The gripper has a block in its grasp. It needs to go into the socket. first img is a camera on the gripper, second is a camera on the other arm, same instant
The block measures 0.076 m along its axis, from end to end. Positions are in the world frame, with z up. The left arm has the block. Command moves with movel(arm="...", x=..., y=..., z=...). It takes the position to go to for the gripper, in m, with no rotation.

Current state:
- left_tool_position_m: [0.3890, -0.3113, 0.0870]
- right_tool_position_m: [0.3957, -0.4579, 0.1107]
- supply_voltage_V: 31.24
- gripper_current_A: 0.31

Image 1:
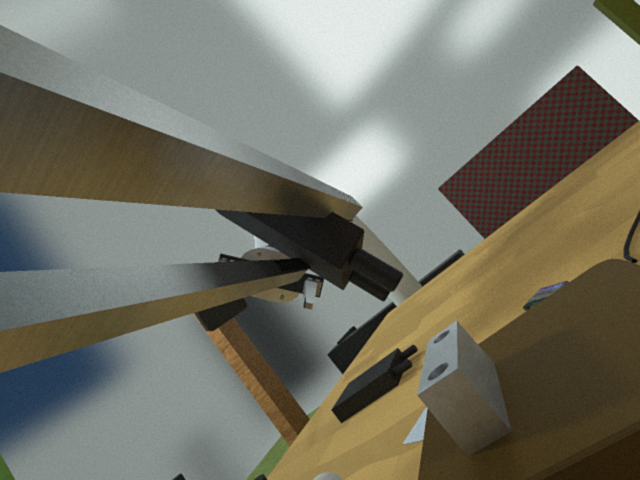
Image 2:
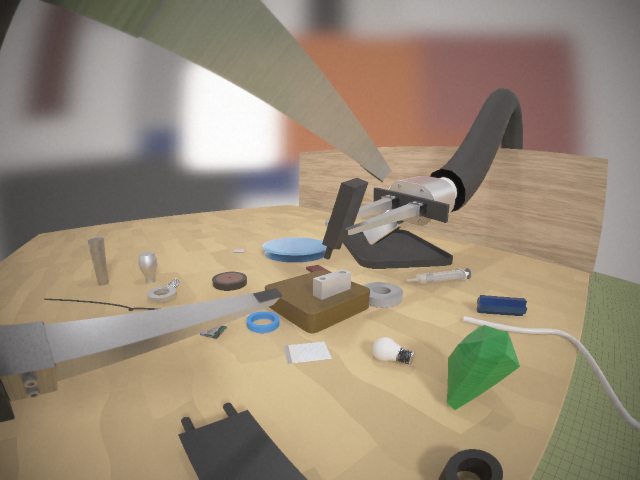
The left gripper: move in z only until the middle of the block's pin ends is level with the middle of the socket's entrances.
movel(arm="left", x=0.3890, y=-0.3113, z=0.0634)
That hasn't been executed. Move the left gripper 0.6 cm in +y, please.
movel(arm="left", x=0.3890, y=-0.3053, z=0.0870)
